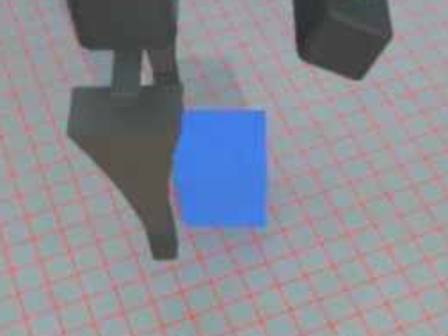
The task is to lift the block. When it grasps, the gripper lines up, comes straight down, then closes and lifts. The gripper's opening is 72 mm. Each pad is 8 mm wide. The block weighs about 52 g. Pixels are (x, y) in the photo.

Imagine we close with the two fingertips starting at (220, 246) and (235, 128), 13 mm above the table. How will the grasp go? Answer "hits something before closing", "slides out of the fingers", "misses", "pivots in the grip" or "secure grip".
secure grip
